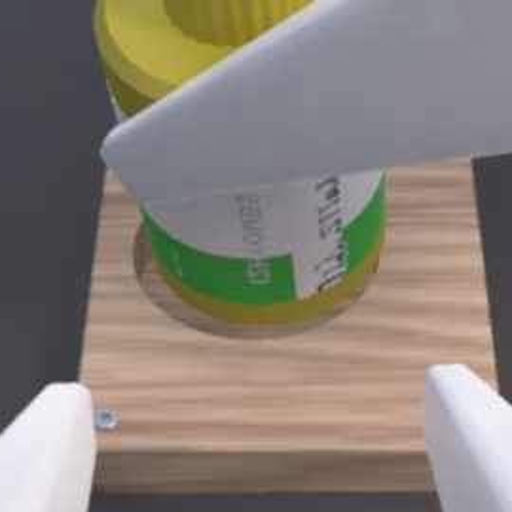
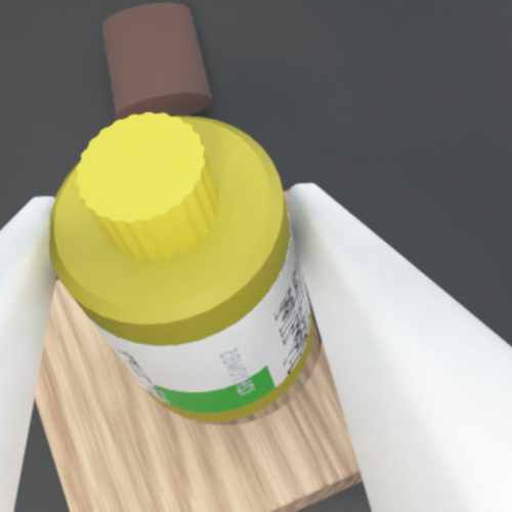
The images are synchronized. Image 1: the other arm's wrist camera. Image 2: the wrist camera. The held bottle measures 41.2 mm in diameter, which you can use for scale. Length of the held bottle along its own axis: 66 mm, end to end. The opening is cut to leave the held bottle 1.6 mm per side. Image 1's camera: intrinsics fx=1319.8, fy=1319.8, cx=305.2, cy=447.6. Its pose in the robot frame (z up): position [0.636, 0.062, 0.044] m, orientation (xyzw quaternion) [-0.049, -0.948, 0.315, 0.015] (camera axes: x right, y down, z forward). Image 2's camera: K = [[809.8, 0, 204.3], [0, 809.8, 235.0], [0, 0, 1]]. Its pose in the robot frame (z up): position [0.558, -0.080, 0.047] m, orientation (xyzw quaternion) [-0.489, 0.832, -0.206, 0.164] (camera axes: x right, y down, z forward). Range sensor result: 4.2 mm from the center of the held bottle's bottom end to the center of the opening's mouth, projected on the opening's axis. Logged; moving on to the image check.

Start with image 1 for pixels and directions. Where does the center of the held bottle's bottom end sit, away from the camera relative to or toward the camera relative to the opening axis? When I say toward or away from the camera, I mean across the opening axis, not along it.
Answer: toward
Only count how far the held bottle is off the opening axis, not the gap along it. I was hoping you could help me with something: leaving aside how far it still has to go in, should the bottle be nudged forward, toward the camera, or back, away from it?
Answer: back
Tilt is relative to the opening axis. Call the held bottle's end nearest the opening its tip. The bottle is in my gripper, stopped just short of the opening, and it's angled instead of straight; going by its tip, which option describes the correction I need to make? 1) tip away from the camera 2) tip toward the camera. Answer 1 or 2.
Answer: 2
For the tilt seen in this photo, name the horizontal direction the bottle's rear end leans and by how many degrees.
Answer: Left, 4°
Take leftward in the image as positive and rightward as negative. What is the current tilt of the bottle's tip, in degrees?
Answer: -4°
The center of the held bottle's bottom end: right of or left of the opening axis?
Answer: right
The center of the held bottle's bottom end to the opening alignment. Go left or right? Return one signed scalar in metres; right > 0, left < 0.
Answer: -0.0023
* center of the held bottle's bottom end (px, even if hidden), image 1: x=268, y=236
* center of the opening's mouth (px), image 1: x=256, y=247
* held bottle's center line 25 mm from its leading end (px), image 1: x=255, y=137
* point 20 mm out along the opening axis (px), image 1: x=252, y=161
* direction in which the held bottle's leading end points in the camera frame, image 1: [0.06, 0.49, 0.87]
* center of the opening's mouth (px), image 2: x=224, y=330
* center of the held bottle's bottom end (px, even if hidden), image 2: x=221, y=334
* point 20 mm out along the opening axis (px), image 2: x=219, y=291
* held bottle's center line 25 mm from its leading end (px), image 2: x=196, y=284
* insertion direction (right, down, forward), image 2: [0.07, 0.50, 0.86]
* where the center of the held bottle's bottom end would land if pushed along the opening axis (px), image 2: x=222, y=341
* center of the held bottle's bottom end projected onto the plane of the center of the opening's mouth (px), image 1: x=269, y=253
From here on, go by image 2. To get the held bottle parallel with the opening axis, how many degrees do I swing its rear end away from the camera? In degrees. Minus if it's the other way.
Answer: -1
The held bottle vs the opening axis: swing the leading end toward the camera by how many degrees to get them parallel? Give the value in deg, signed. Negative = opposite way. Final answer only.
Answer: -1
